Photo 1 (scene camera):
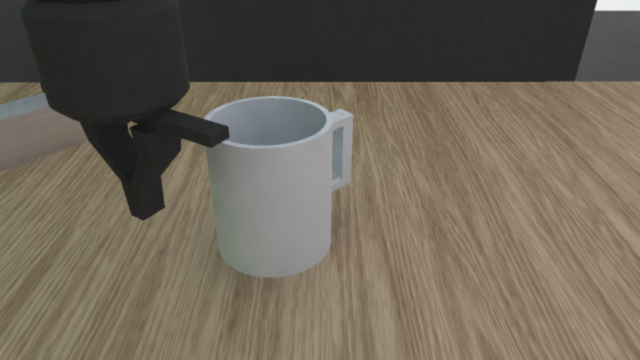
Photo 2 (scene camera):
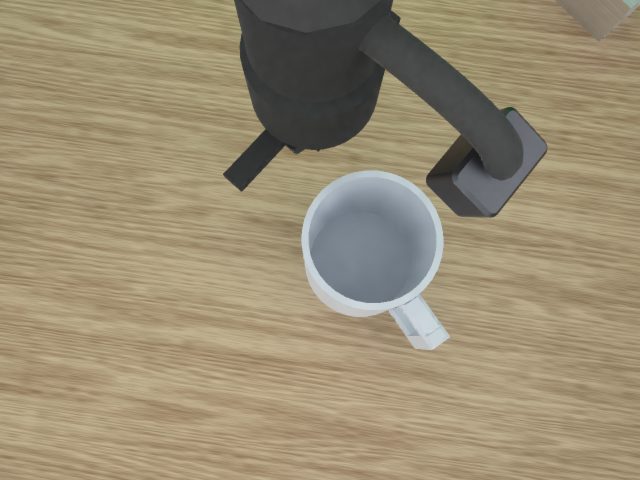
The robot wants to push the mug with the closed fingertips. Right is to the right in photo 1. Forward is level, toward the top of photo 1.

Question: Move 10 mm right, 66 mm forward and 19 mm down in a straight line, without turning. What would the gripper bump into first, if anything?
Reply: The mug
